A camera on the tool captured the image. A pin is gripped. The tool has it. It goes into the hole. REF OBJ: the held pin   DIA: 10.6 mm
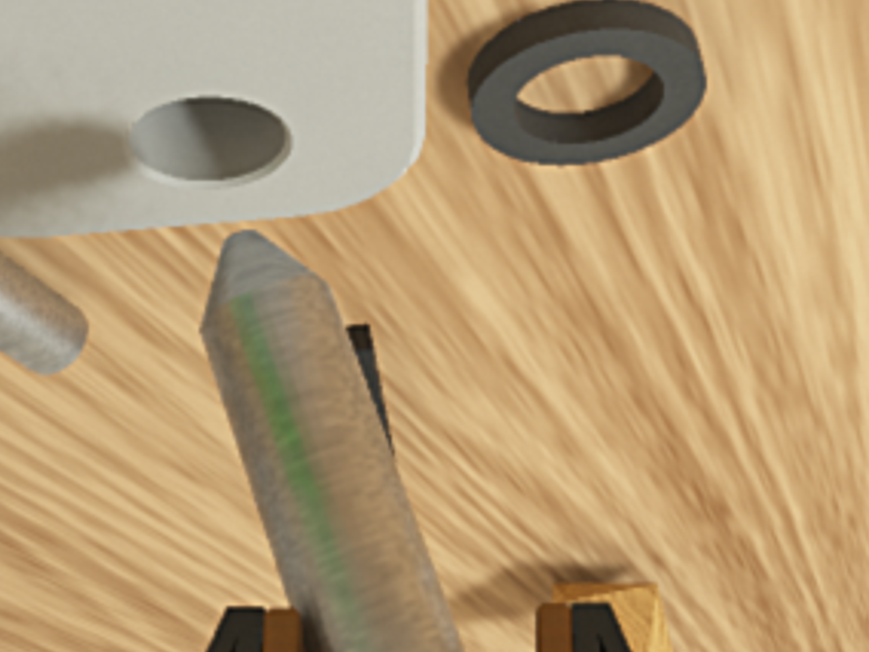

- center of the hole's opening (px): x=208, y=145
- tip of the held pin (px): x=240, y=238
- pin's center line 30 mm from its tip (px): x=369, y=606
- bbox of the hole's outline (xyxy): [128, 100, 286, 186]
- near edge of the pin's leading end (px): x=240, y=230
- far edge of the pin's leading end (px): x=239, y=245
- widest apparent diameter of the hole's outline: 157 px
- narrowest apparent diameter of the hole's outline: 86 px
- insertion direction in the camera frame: [-0.10, -0.82, 0.56]
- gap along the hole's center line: 11 mm
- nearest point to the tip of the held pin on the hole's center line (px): x=210, y=260
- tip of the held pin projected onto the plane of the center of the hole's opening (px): x=236, y=122

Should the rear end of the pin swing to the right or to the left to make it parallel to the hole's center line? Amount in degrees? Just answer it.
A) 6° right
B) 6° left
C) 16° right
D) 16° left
D

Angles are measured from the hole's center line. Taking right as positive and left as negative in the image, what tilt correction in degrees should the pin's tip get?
16°

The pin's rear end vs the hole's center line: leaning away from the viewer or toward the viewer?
away

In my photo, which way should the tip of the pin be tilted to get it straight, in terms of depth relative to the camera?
Away from the camera

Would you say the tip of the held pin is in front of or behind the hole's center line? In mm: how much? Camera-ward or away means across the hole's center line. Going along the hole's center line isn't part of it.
in front, 3 mm
